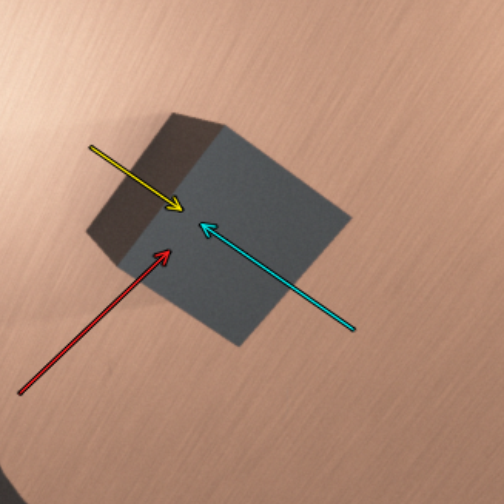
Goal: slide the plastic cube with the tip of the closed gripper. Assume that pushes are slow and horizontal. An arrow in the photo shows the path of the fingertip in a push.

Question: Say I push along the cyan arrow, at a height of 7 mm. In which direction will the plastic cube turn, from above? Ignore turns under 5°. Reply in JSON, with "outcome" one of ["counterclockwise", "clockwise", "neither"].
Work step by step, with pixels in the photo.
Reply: The push goes from (353, 329) to (202, 224).
In the photo, it goes mostly left.
The center of mass is at (204, 225). Projected to the push's height, it's at (189, 215).
The push's line passes through the center of mass.
Pushing left, through the center of mass, slides it with almost no turn.
Answer: {"outcome": "neither"}
